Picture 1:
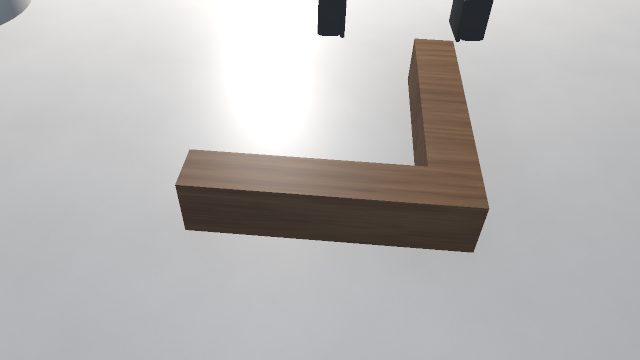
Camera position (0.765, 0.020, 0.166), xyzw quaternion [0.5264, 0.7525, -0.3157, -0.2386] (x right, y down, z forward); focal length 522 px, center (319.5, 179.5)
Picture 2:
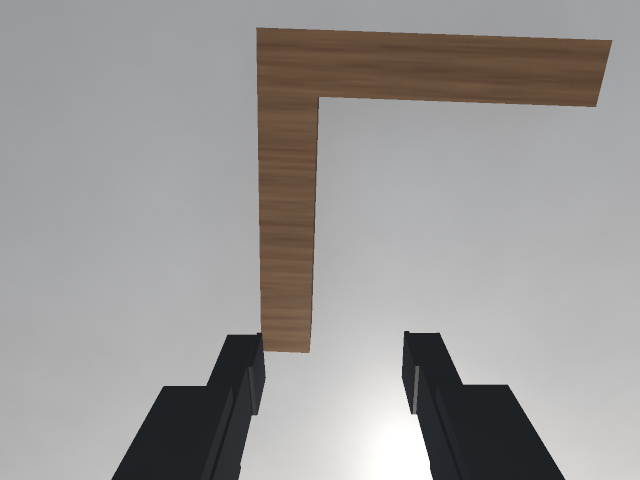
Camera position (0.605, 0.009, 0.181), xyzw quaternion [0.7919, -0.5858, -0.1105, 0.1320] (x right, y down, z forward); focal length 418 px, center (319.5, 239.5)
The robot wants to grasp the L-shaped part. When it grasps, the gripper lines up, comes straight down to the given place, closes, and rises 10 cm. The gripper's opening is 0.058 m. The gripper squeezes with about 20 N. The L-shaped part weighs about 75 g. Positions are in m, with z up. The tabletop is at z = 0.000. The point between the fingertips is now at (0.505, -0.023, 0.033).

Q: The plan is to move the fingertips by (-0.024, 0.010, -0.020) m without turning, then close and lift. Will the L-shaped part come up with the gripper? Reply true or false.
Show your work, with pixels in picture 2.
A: Open fingertips: (237, 364) and (358, 364)
Their height above the table: 0.013 m
Way in: clear.
Between the pads: nothing. They close 0.004 m to the side of it.
Answer: false
